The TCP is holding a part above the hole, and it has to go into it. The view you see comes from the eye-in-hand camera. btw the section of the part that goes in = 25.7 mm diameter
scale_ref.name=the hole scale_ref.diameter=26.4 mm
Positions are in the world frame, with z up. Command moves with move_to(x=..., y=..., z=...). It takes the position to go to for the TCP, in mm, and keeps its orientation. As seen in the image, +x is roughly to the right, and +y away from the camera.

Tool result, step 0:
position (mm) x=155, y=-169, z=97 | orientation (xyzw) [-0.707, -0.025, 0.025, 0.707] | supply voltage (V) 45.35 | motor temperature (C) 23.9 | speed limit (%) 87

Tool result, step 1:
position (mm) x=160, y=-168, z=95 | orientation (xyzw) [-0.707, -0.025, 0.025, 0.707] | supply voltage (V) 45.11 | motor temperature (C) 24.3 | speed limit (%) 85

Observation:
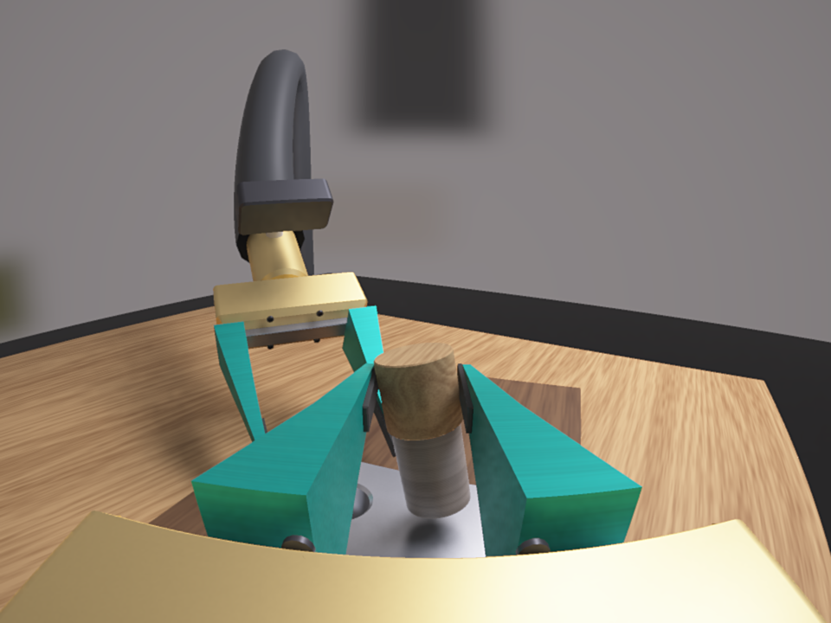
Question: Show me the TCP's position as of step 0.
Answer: x=155, y=-169, z=97

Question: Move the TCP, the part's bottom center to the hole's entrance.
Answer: move_to(x=117, y=-158, z=83)

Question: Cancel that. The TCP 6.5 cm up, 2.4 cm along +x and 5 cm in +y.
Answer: move_to(x=184, y=-118, z=160)
